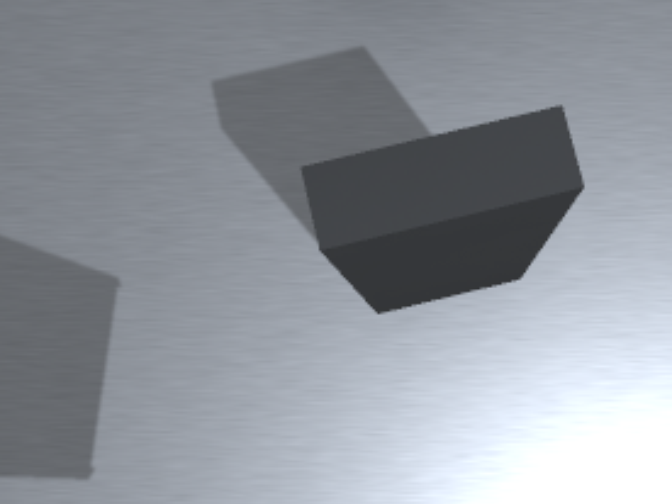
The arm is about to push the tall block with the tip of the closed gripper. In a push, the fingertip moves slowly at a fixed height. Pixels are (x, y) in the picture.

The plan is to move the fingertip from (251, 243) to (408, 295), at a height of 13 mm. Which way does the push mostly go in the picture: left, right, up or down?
right

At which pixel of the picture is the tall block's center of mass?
(443, 240)

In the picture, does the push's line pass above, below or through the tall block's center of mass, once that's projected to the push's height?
Below it

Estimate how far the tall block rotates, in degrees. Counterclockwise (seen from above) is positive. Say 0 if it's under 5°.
20
